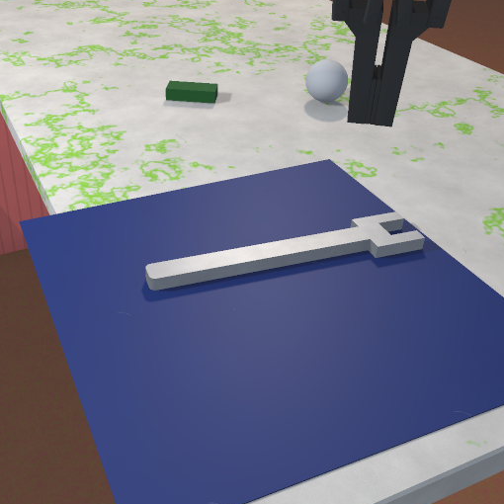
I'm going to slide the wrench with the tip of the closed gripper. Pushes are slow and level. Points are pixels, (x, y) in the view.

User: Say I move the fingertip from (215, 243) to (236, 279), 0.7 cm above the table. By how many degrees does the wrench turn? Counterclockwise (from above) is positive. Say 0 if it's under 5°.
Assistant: 20
